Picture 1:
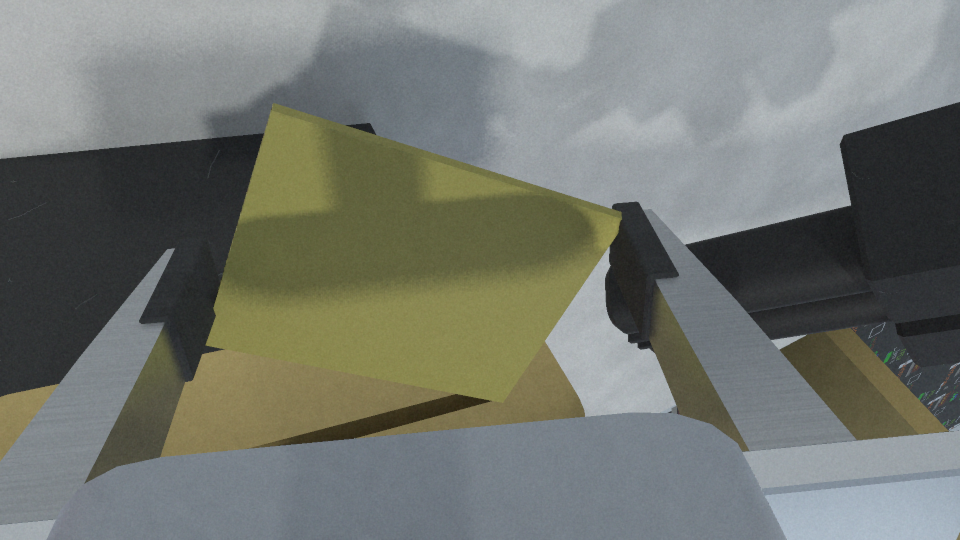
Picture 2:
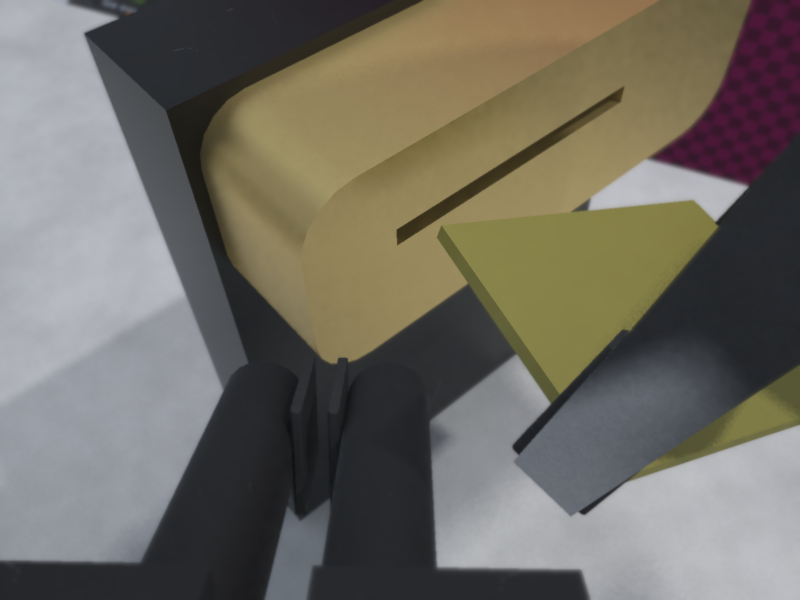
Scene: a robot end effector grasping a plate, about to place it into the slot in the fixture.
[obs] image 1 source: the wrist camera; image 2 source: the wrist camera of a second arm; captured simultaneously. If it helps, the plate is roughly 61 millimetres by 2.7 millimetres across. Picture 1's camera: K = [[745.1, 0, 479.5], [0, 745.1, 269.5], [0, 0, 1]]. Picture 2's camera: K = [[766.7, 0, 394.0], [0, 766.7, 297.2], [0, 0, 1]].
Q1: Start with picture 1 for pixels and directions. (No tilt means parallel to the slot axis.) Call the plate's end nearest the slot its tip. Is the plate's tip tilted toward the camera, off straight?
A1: Yes.

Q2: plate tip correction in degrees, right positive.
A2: 14

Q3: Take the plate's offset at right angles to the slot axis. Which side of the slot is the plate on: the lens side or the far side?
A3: the far side

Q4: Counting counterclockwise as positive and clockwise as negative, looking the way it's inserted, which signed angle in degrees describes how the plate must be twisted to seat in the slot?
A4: 18°

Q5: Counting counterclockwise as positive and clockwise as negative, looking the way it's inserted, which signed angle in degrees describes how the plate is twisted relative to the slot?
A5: -18°

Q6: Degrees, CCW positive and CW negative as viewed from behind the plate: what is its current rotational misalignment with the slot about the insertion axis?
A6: -18°
